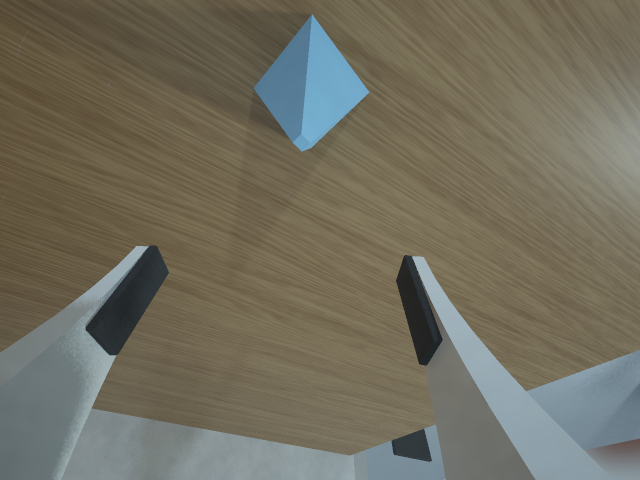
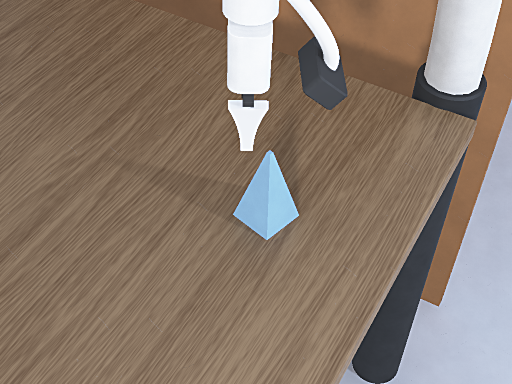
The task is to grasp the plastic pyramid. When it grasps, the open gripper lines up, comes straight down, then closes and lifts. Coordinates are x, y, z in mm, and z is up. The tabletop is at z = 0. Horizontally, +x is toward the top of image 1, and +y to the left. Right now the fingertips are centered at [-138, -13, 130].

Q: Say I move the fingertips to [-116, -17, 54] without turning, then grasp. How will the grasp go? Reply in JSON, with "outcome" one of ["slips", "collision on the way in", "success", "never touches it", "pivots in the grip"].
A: {"outcome": "success"}

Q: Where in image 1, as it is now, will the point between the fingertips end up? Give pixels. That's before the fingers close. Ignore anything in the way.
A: [306, 116]

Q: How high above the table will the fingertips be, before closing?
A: 54 mm

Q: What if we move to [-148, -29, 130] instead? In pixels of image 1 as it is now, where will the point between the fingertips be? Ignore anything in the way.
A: [334, 284]

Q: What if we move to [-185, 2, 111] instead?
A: [264, 306]

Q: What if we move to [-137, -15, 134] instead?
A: [289, 269]

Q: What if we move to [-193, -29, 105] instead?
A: [330, 307]

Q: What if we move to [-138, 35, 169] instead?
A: [13, 401]

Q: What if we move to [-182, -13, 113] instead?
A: [295, 304]

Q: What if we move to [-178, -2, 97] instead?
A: [276, 273]

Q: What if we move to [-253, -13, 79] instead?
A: [305, 328]
